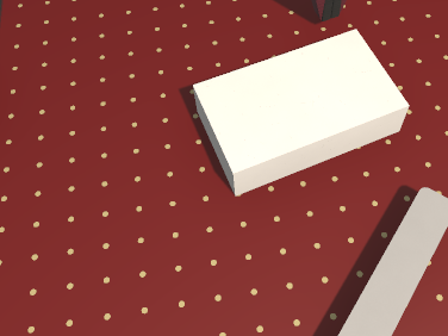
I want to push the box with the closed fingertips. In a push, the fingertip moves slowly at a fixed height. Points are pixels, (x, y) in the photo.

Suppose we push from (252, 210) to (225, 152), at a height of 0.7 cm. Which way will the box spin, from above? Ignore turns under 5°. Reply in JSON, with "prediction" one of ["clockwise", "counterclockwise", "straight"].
{"prediction": "clockwise"}
